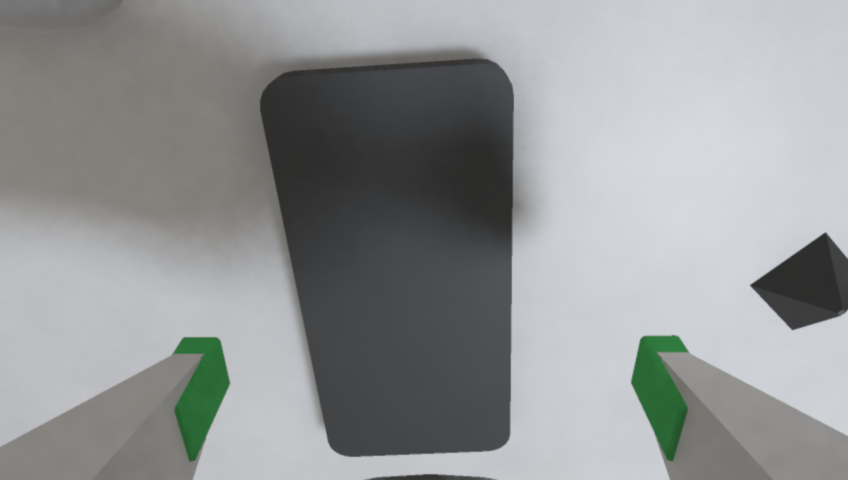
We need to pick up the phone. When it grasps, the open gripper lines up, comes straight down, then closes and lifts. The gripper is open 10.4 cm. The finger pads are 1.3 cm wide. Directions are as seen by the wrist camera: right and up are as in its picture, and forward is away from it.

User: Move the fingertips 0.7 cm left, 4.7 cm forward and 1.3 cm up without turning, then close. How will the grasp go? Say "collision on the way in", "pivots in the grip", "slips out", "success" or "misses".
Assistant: success

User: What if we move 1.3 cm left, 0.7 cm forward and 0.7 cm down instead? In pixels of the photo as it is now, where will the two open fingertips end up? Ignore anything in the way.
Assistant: (186, 379) and (574, 378)
